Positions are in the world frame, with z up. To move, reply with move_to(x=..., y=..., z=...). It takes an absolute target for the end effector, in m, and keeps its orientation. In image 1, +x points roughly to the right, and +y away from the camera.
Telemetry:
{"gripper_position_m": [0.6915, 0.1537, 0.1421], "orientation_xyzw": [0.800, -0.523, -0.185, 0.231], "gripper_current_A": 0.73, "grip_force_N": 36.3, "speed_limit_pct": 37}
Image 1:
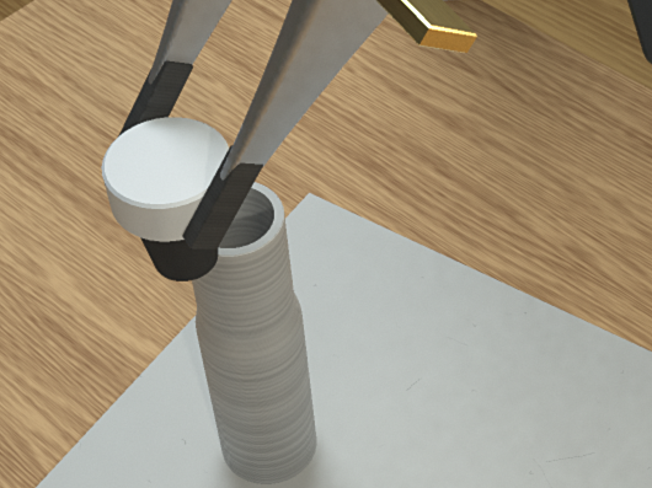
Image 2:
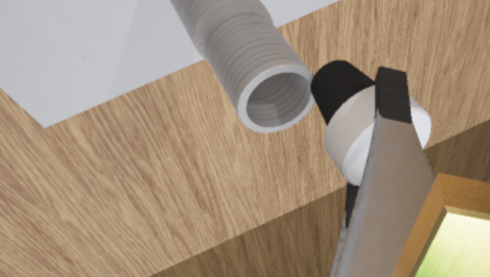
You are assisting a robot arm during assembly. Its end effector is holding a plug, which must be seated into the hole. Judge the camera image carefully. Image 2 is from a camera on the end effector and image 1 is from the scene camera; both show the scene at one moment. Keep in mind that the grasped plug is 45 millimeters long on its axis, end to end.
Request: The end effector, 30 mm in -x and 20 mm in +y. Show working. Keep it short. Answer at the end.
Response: Now at [0.6915, 0.1537, 0.1421]
Move by [-0.0300, 0.0200, 0.0000]
x: 0.6915 - 0.0300 = 0.6615
y: 0.1537 + 0.0200 = 0.1737
z: 0.1421 + 0.0000 = 0.1421
Answer: move_to(x=0.6615, y=0.1737, z=0.1421)
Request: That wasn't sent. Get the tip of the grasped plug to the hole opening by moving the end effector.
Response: move_to(x=0.7083, y=0.1709, z=0.1397)
